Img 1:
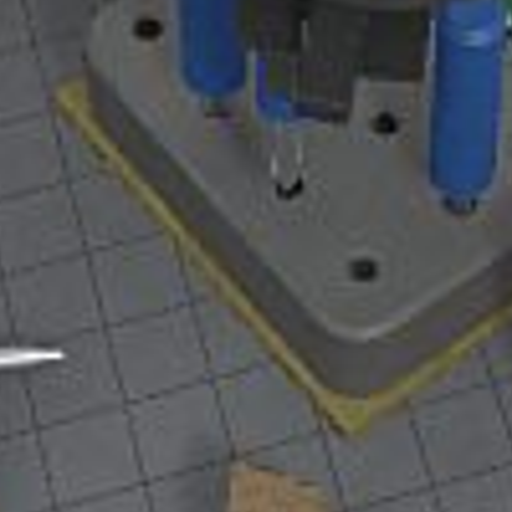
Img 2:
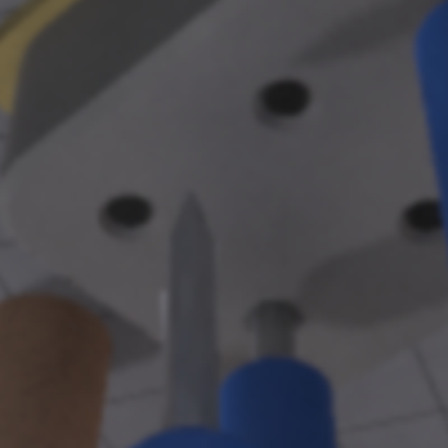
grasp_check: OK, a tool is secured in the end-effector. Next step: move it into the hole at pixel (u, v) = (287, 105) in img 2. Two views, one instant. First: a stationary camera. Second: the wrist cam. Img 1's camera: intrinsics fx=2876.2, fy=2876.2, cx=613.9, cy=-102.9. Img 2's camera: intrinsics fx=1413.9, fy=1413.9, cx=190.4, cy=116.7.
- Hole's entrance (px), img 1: (288, 182)
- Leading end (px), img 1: (286, 192)
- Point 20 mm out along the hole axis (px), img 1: (288, 128)
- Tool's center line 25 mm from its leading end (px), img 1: (289, 121)
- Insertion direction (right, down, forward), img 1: [-0.08, 0.62, 0.78]
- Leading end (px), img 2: (190, 193)
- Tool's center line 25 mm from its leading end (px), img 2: (190, 390)
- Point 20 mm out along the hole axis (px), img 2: (294, 234)
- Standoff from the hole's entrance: 13 mm
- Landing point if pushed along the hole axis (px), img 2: (192, 112)
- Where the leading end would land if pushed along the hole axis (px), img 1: (287, 226)
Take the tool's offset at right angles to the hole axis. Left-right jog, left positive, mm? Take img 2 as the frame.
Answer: -10 mm
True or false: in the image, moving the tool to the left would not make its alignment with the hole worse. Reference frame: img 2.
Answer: False
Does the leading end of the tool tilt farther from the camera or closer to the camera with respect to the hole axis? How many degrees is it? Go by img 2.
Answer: Closer, 2°
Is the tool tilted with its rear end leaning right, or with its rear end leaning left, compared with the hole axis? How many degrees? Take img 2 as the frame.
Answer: Right, 1°
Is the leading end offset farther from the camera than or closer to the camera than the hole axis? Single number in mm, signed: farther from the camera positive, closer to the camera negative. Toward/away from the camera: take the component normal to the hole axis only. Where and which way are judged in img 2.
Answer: 1
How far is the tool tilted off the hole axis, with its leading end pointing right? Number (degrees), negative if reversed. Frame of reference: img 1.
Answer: -2
